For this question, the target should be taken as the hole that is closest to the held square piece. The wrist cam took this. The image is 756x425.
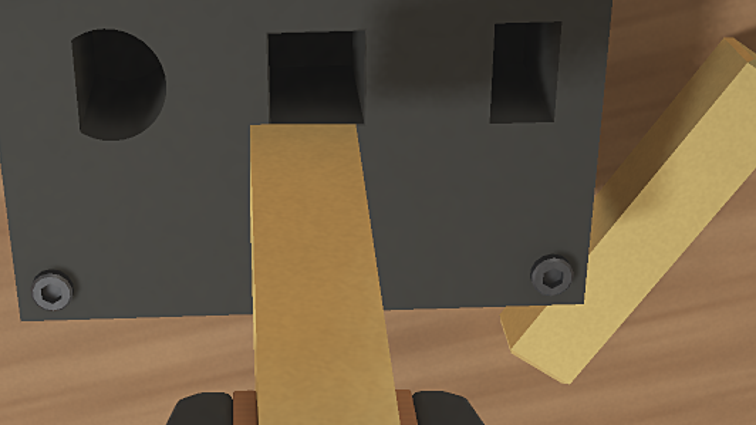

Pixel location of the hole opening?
(317, 79)
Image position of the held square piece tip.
(301, 167)
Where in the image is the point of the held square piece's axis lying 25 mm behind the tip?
(310, 276)
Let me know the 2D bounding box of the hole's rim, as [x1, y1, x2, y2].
[268, 31, 365, 126]
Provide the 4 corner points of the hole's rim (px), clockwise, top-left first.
(268, 33), (365, 31), (364, 124), (270, 126)
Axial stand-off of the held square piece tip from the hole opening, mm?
24.1 mm
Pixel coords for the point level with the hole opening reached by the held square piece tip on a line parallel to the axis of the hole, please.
(295, 104)
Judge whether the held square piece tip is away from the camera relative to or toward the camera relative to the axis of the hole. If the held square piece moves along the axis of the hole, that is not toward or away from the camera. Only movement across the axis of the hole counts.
away
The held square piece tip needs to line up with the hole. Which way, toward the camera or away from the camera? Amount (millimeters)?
3.1 mm toward
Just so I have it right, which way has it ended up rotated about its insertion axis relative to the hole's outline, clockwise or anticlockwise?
Clockwise
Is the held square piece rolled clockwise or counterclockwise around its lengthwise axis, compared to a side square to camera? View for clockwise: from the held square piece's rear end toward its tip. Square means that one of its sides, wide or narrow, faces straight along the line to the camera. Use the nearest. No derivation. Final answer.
clockwise
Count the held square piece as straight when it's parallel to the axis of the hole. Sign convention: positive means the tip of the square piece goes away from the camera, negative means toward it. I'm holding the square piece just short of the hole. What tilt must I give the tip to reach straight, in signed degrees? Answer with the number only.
8
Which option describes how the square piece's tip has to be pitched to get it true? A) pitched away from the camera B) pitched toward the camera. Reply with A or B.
A
